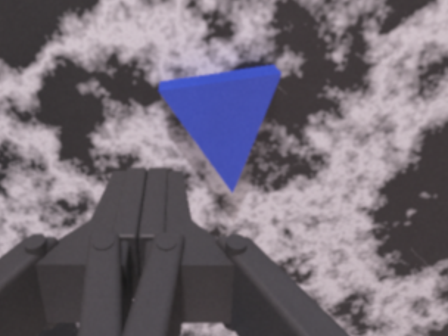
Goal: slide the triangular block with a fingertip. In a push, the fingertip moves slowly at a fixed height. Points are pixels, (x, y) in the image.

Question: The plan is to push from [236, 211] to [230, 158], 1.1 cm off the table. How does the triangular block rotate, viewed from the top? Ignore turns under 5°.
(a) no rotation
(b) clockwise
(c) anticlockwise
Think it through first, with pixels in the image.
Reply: In the image, it goes mostly up.
The center of mass is at [222, 116].
The push's line passes through the center of mass.
Pushing up, through the center of mass, slides it with almost no turn.
Answer: a
